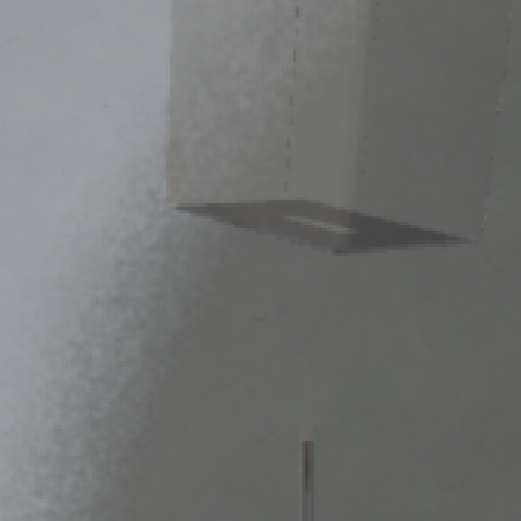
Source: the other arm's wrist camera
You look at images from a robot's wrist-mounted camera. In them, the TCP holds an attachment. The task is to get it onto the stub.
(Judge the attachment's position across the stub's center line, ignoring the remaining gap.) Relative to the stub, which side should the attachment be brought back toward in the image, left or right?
Left
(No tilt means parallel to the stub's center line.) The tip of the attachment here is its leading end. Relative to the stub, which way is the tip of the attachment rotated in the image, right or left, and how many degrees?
Left, 4 degrees
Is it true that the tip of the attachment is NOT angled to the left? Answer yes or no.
no
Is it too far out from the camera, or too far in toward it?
Too far in toward the camera, 3.7 mm.
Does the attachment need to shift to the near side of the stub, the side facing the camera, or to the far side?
far
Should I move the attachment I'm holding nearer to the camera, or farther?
I should move it farther.
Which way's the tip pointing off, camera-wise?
Away from the camera.
